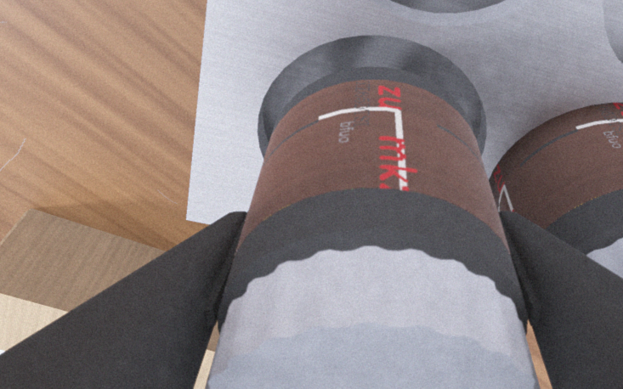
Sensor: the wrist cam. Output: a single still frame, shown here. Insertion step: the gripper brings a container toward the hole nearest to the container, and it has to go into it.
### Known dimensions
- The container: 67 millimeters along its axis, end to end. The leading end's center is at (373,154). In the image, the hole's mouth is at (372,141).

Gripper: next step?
It's lined up and straight, so push it straight in.
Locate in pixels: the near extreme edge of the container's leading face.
(373,70)
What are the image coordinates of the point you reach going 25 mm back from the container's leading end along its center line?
(372,223)
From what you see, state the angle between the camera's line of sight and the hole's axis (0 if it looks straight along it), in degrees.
36
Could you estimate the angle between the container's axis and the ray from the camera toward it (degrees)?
37
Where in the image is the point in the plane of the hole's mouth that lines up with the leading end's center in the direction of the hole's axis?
(373,148)
